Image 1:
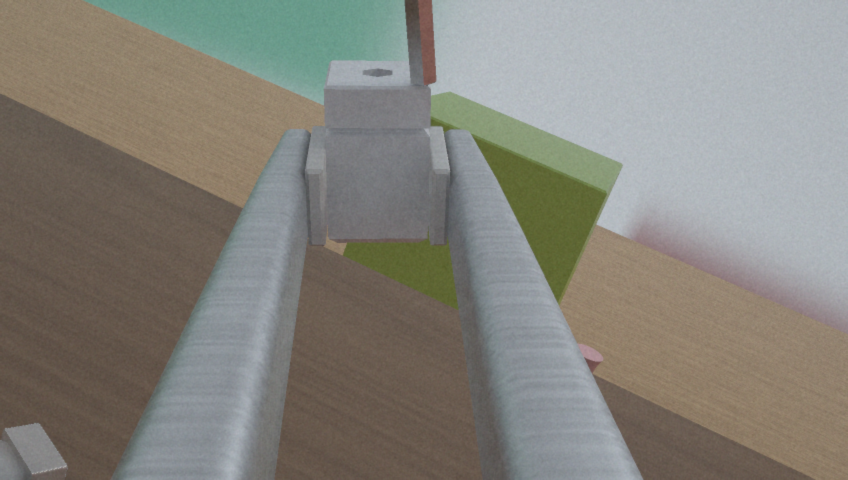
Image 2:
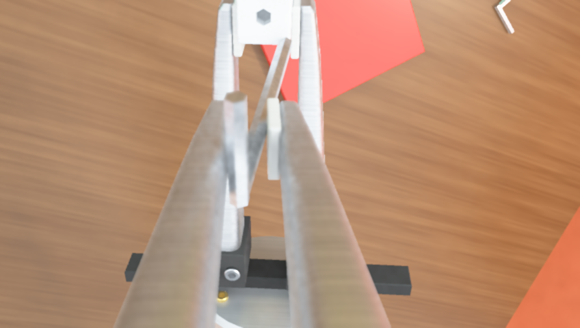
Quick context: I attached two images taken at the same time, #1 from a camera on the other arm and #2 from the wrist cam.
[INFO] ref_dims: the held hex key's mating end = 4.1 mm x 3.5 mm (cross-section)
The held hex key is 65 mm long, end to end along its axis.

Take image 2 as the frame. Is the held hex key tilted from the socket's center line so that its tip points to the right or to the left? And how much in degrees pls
Right, 3°

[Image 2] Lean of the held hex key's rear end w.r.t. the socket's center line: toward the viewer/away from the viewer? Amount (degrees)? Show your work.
Tip at (285, 42)
50 mm back along its center line: (251, 153)
If it were straight, that would be at (273, 117)
The difference has a component of 42.0 px away from the viewer
At about 4.37 px/mm, that's 42.0 / 4.37 = 9.6 mm
Its rear end leans asin(9.6 / 50) = 11° that way, so its tip points toward the viewer
Answer: Away, 11°

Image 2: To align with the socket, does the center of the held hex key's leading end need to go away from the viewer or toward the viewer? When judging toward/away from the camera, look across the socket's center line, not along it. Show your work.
Image 2: tip at (285, 42), socket at (263, 17)
Image 1: tip at (423, 80), socket at (377, 72)
Let g be the gap along the axis, d the offset away from image 2's camera, and s the offset to the right in image 2
s ≈ 7.6 mm
In image 2 it looks 4.4 mm out along the axis: 0.27 g + 0.96 d - 0.08 s = 4.4
In image 1 it looks -1.1 mm out along the axis: 0.97 g - 0.24 d - 0.05 s = -1.1
Solving: g = 0.5 mm, d = 5.1 mm
Answer: Toward
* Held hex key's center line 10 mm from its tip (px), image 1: (418, 9)
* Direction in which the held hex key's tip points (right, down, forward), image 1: [0.06, 0.81, 0.58]
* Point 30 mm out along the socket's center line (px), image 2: (252, 52)
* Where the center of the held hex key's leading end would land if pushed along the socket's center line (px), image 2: (285, 42)
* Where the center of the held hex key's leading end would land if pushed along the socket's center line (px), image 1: (423, 85)
